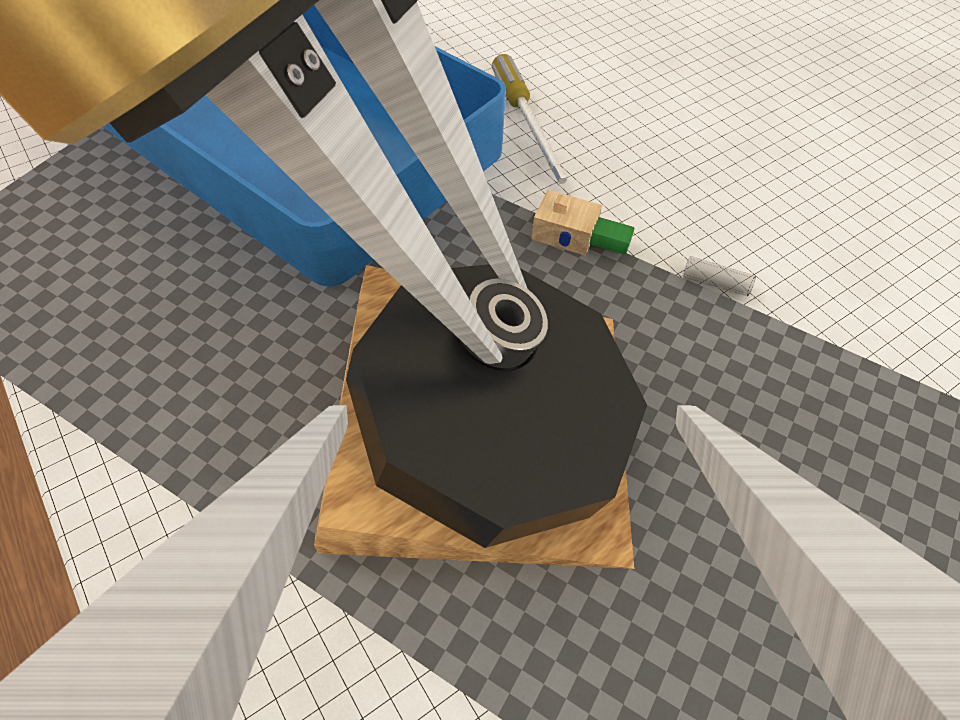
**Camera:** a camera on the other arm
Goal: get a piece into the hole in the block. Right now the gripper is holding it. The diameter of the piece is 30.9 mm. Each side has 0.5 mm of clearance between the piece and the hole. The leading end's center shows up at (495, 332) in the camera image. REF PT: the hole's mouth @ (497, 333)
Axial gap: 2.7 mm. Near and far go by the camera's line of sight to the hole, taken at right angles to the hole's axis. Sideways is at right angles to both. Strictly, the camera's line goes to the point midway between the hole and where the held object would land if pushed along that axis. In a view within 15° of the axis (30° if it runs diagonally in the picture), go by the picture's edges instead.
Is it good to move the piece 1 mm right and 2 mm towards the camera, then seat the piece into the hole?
Not yet. That move goes the wrong way. Tilt the piece's rear end 5.0° left and 2.3° towards the camera, pivoting on its leading end. Shift the piece 1 mm right and 2 mm away from the camera. Then guide it straight in.
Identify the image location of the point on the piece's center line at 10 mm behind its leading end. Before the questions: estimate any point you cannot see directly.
(506, 317)
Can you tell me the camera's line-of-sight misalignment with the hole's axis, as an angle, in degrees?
38.9°
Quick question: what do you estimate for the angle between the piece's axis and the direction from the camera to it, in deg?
41.4°
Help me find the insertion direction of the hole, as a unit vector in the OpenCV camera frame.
[-0.28, 0.52, 0.81]
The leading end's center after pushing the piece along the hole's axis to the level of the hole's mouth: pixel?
(493, 336)
